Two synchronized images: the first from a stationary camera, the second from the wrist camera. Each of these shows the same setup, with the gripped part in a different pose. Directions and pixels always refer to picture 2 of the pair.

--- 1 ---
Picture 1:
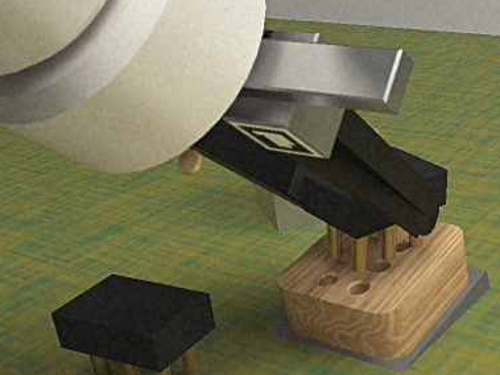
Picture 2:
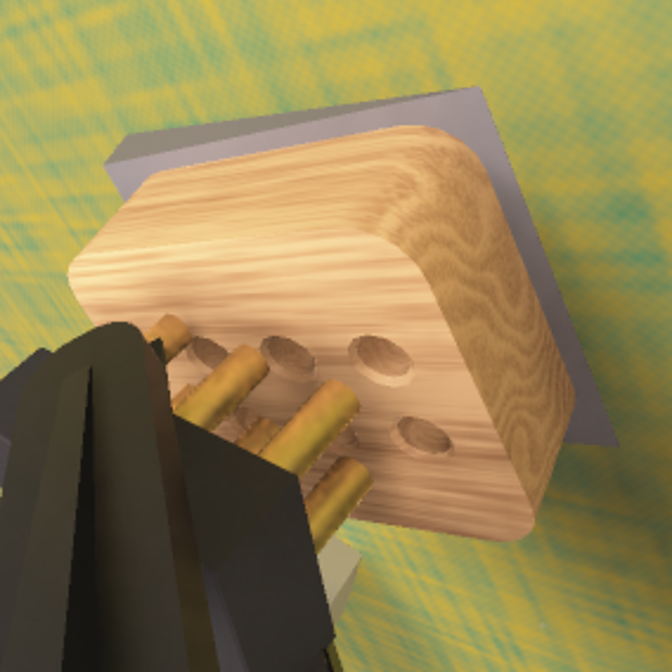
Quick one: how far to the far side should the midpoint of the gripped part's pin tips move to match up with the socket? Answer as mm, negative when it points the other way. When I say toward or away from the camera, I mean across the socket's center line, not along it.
-1.0
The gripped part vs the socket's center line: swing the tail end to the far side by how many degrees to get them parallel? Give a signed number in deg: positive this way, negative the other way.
-3
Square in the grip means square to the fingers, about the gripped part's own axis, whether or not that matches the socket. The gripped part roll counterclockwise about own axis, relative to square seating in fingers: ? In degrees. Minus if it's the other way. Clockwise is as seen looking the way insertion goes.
-16
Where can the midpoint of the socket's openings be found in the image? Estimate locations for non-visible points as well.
[309, 397]
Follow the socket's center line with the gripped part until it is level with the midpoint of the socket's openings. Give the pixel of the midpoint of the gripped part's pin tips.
[273, 380]

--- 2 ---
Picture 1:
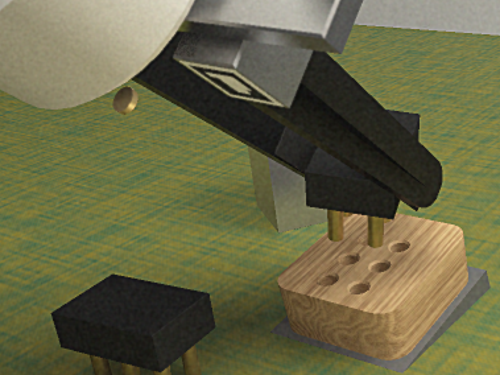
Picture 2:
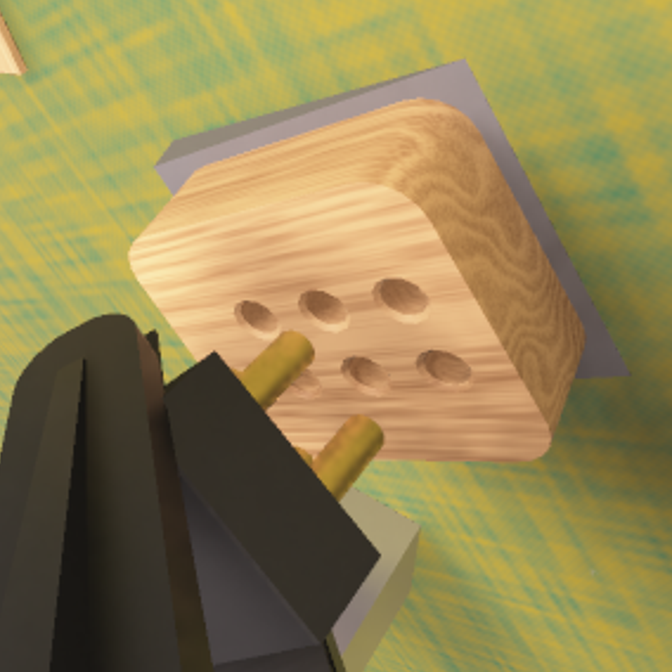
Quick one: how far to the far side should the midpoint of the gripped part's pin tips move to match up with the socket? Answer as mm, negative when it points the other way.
2.5
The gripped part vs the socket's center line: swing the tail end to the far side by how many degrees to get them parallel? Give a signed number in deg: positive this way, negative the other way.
8
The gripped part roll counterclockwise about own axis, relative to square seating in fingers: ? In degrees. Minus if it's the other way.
24
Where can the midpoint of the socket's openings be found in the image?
[345, 344]
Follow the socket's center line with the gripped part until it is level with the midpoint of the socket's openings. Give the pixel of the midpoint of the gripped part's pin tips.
[330, 322]

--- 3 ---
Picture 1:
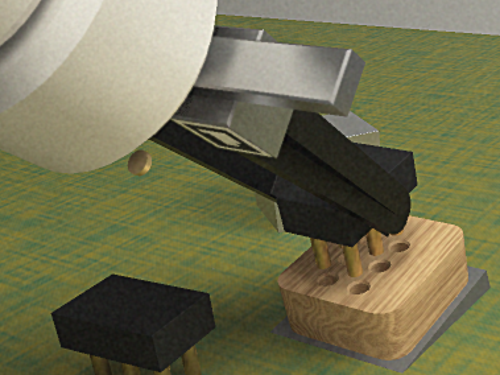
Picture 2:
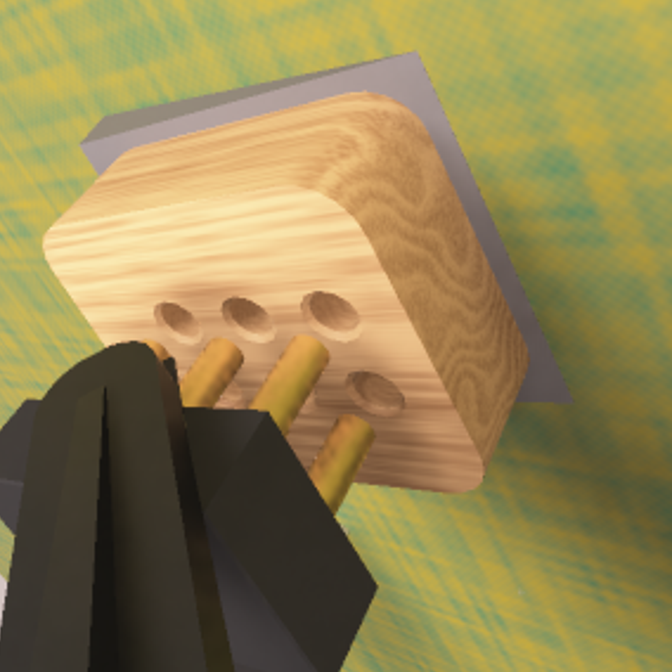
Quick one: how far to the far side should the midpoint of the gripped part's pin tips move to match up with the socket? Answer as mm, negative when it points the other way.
0.0
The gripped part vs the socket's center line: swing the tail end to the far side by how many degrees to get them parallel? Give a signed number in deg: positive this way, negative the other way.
0
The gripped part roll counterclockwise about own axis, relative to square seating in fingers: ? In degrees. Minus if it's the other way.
0
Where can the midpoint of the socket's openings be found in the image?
[270, 356]
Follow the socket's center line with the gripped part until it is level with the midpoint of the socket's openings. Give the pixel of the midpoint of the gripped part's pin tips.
[270, 356]

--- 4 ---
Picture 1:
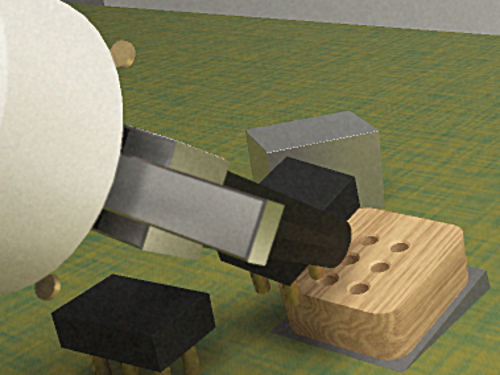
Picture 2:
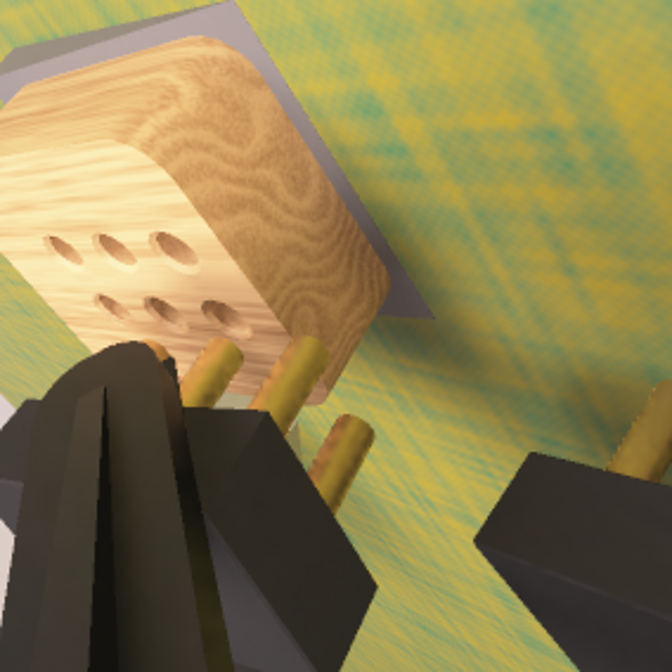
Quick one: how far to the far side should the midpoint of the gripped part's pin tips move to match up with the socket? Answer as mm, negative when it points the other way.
7.8
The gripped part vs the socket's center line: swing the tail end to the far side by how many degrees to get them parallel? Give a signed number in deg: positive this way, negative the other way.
10
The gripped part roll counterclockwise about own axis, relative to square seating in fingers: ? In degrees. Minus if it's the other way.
0
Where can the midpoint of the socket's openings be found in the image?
[140, 285]
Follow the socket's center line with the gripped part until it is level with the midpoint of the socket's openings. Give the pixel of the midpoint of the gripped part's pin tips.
[275, 347]
